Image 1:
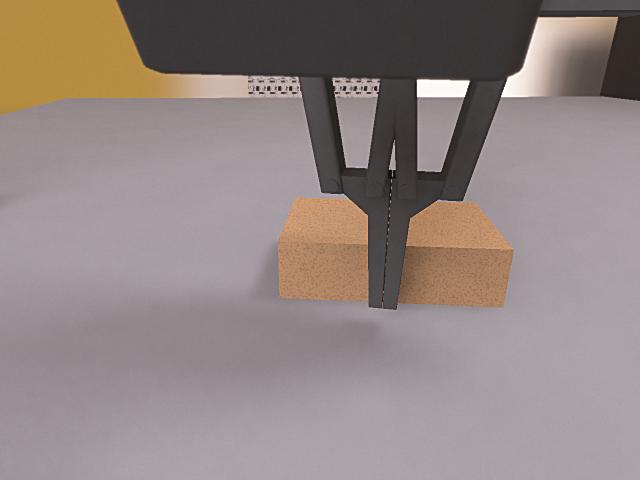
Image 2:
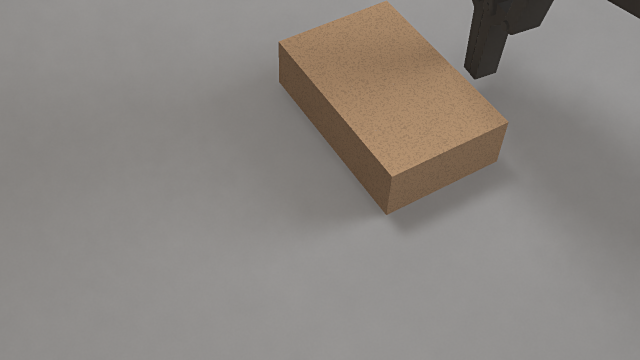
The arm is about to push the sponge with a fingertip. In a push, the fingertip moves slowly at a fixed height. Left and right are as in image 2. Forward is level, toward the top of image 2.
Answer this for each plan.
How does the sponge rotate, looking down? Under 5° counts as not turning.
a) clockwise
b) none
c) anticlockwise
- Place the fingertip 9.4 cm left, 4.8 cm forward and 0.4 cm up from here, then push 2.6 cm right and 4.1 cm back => b
